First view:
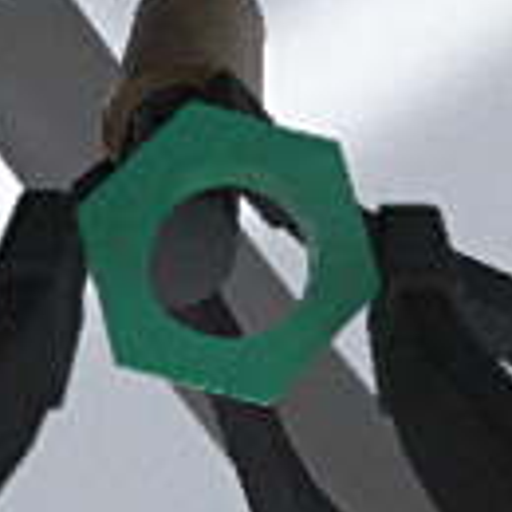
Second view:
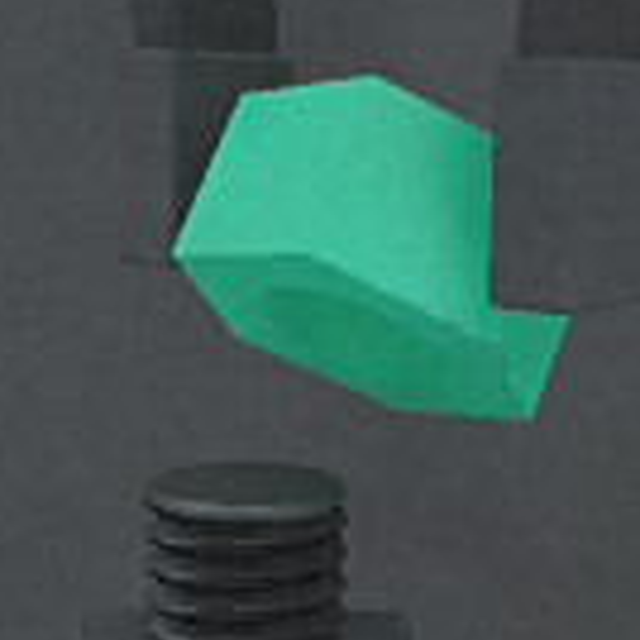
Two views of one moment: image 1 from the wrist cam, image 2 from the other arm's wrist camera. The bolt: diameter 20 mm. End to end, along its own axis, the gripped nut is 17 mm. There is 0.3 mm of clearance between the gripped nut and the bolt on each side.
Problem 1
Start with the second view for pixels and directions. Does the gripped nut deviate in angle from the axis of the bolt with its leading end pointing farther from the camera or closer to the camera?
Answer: Closer
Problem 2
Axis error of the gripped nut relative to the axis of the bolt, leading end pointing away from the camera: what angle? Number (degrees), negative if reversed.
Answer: -26
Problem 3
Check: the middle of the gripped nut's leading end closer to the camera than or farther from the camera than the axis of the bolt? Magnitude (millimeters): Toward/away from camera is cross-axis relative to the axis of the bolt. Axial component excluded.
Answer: Closer, 1 mm
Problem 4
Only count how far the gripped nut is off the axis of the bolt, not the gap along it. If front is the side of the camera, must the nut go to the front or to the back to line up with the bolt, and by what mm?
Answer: To the back, 1 mm.
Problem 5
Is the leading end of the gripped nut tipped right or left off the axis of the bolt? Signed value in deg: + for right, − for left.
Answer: -21
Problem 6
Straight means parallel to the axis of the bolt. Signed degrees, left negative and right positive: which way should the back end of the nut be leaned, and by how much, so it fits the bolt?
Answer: -21°
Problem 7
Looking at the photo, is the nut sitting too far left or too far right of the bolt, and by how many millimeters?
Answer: Too far right, 10 mm
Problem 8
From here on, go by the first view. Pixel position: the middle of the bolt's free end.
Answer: x=167, y=250
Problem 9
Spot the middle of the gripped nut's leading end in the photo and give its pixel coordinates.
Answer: x=228, y=264
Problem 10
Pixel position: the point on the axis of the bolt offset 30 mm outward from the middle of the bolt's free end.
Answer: x=150, y=363
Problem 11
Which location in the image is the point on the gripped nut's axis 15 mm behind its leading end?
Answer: x=230, y=251
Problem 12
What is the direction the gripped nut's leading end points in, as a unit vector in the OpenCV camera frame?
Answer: [-0.13, 0.24, 0.96]
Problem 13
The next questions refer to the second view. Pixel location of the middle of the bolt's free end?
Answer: x=246, y=482
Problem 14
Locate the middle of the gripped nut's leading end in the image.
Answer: x=355, y=340
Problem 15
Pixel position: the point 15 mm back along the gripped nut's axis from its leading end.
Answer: x=411, y=200
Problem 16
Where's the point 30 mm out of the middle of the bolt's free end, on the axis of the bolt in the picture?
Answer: x=248, y=162
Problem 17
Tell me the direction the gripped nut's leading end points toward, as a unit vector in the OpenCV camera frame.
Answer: [-0.35, 0.91, -0.22]
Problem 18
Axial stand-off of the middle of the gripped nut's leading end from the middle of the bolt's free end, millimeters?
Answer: 14 mm
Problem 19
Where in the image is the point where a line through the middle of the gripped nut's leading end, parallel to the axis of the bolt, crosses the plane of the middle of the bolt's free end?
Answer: x=352, y=487
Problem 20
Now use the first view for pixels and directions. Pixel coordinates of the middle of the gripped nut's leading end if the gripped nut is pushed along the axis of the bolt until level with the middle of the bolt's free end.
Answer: x=230, y=217
